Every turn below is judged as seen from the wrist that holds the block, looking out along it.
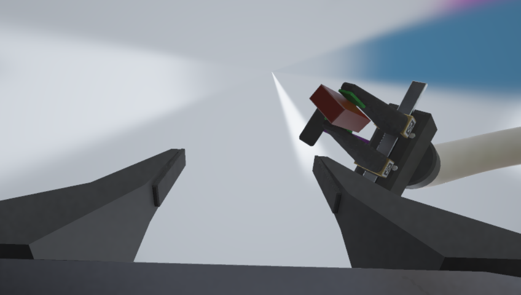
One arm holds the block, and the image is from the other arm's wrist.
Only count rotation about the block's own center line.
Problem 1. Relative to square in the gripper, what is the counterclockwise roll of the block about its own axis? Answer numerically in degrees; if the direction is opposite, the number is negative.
25

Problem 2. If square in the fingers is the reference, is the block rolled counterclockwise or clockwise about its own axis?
Counterclockwise
